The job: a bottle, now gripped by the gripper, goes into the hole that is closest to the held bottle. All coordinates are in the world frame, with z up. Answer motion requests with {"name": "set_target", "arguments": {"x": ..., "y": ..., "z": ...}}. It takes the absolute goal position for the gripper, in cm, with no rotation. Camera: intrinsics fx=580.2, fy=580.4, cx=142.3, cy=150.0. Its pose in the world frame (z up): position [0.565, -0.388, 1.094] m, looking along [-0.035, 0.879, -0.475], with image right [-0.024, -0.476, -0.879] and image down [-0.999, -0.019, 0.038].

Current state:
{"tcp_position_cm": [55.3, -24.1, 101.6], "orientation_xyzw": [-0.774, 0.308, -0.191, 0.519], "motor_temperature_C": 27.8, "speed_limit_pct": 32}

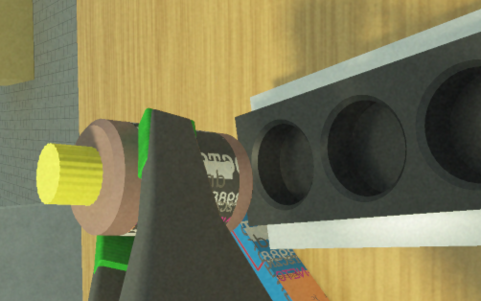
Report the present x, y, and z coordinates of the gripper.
[55.3, -24.1, 101.6]

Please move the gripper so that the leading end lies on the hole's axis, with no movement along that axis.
{"name": "set_target", "arguments": {"x": 56.2, "y": -23.6, "z": 101.6}}

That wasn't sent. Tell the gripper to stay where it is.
{"name": "set_target", "arguments": {"x": 55.3, "y": -24.1, "z": 101.6}}
